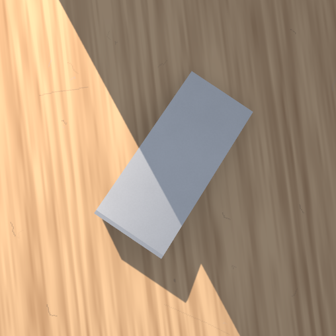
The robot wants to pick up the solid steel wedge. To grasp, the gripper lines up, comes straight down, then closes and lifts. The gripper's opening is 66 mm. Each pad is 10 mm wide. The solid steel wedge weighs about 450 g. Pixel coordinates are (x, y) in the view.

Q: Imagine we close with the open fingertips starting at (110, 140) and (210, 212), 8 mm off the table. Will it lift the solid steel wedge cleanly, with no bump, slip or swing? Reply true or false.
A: true
